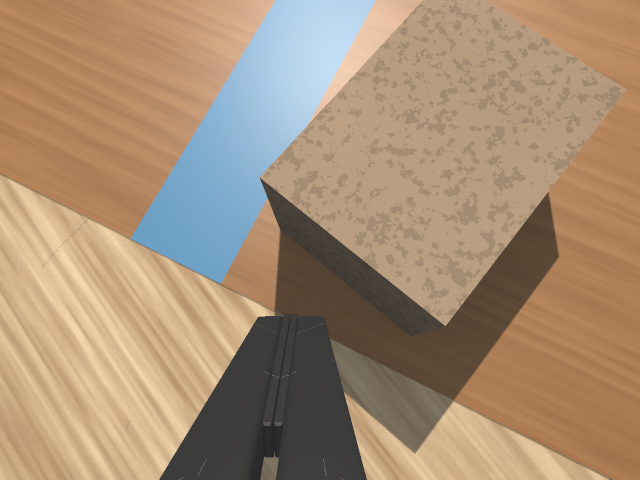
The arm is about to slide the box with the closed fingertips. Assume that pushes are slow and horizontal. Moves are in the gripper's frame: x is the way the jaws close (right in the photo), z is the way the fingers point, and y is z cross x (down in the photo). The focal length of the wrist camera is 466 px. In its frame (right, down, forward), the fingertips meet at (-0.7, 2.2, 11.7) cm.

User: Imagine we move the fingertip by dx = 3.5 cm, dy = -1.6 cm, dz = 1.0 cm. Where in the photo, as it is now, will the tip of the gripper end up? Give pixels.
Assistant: (425, 252)

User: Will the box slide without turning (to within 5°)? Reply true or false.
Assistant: false
